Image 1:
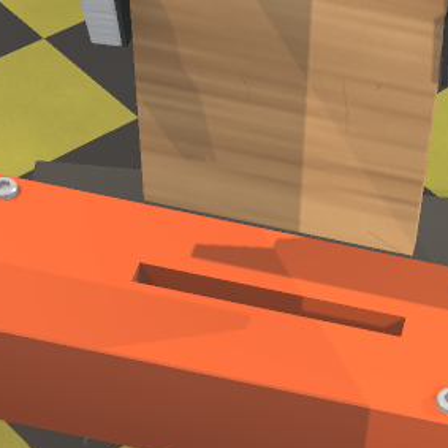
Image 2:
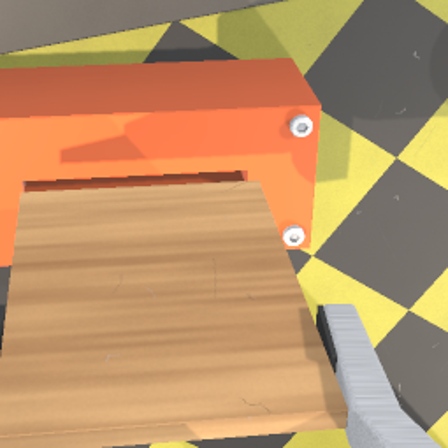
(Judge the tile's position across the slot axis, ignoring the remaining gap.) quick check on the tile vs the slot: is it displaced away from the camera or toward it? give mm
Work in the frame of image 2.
toward the camera, 8.0 mm

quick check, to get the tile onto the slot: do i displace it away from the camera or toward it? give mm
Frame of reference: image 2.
away from the camera, 8.0 mm

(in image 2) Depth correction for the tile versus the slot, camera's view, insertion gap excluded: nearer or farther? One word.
farther

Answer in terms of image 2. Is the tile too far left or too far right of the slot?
right

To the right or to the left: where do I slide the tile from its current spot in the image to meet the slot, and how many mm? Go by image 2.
To the left, 1.0 mm
